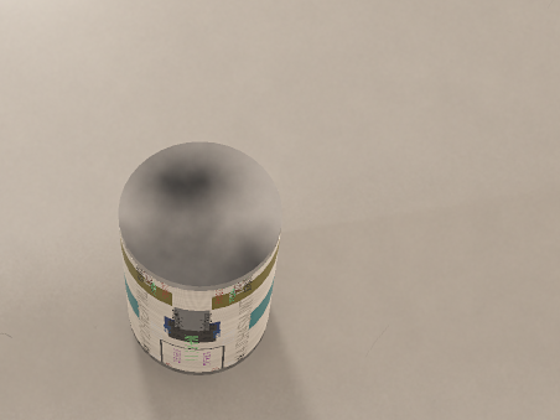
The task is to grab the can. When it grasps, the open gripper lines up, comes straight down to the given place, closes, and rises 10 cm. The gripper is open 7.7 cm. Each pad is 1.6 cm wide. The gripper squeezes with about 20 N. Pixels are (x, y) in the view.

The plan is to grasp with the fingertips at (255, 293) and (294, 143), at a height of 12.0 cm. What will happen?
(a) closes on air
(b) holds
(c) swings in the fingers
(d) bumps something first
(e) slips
a
